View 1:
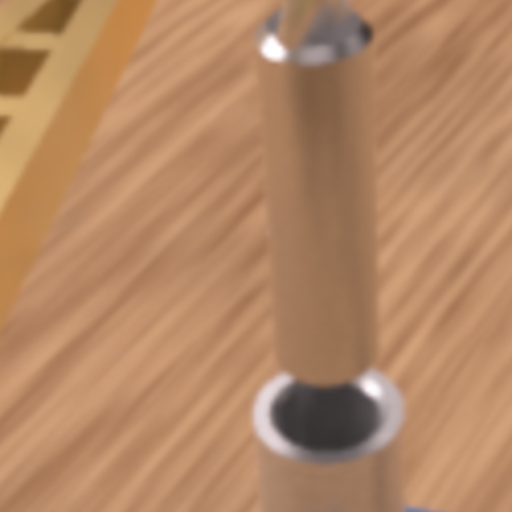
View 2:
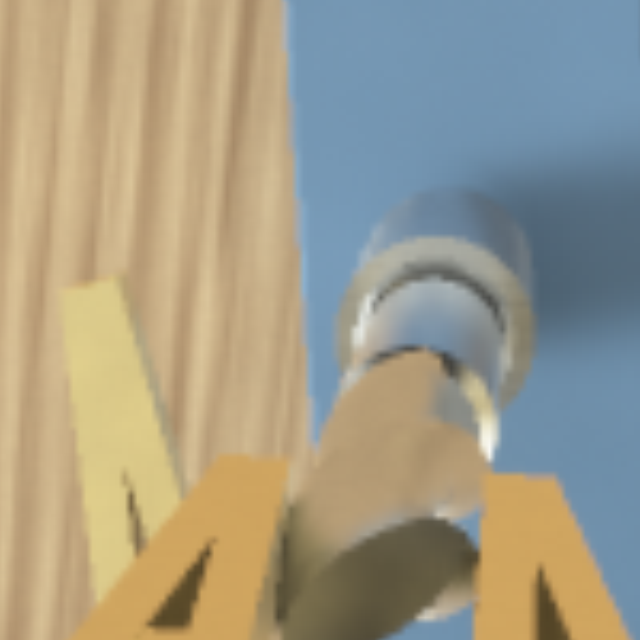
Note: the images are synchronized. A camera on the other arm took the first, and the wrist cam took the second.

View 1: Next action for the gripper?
It's lined up and straight, so push it straight in.
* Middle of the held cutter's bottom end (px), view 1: [327, 358]
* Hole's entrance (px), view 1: [328, 410]
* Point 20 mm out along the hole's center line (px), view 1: [323, 249]
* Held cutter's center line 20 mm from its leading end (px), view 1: [320, 189]
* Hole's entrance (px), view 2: [435, 338]
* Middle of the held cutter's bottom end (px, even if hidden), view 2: [433, 348]
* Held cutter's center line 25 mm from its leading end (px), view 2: [419, 401]
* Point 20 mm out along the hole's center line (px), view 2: [427, 377]
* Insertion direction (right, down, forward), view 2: [0.04, -0.30, 0.95]
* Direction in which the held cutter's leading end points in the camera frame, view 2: [0.05, -0.30, 0.95]
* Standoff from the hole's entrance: 6.6 mm
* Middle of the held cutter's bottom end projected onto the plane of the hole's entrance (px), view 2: [435, 336]
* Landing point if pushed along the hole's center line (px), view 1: [329, 409]
